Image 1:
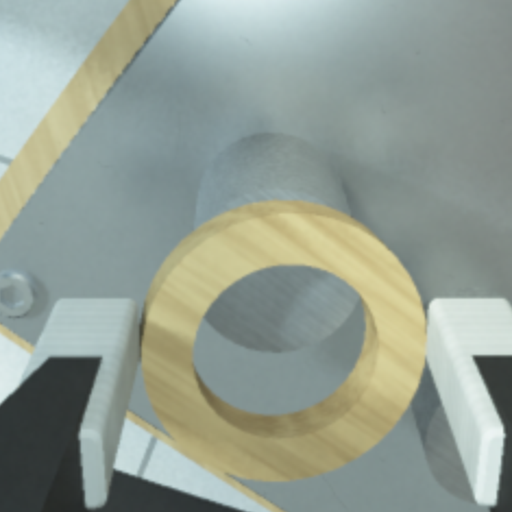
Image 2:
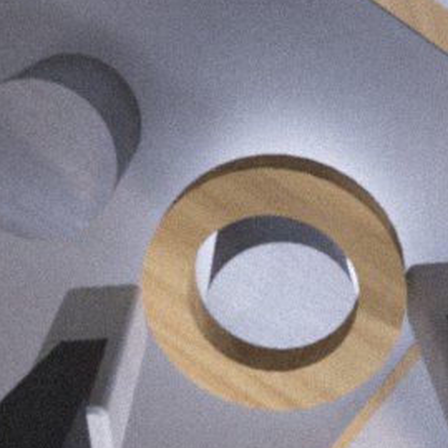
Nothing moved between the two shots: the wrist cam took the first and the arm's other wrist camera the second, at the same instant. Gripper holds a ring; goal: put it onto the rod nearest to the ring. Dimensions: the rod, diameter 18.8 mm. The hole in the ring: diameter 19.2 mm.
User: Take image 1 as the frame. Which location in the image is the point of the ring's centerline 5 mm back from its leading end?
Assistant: (285, 351)

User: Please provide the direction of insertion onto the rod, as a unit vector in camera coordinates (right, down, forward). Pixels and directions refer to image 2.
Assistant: [0.01, -0.35, 0.94]

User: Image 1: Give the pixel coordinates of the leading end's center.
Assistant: (278, 333)

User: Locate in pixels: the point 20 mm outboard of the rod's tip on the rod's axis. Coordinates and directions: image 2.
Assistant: (285, 391)

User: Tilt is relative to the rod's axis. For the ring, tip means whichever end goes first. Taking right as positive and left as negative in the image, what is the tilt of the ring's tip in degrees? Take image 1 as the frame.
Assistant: -7°

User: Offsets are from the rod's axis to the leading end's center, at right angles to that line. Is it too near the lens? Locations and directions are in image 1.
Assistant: No

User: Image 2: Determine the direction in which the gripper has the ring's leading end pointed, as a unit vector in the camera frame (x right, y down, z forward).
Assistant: [0.13, -0.41, 0.90]

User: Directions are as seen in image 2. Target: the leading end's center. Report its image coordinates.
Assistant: (277, 275)

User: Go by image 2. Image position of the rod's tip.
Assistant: (281, 316)

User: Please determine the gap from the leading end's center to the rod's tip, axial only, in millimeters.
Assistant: 2.1 mm

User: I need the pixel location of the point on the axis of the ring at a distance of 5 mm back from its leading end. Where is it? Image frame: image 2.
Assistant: (272, 293)

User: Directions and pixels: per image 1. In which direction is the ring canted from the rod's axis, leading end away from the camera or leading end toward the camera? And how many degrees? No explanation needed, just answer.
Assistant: Away, 3°

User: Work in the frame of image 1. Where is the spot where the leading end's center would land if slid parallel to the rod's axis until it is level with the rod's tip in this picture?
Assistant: (277, 325)

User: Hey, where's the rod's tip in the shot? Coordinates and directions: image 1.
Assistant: (276, 273)

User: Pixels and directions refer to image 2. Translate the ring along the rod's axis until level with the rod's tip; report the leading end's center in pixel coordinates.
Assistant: (276, 269)
